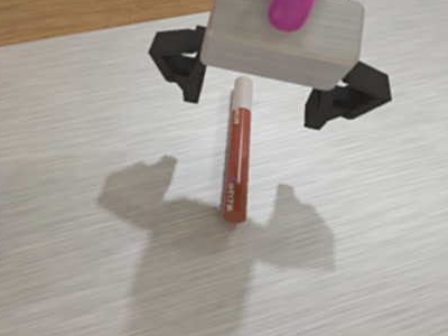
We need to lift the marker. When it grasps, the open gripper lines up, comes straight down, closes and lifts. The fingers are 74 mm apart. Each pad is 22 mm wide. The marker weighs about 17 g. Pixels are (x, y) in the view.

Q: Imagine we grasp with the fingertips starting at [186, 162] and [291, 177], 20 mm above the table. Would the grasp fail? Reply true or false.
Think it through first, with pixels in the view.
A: Way in: clear.
Between the pads: nothing. They close 4 mm short of it.
Answer: true
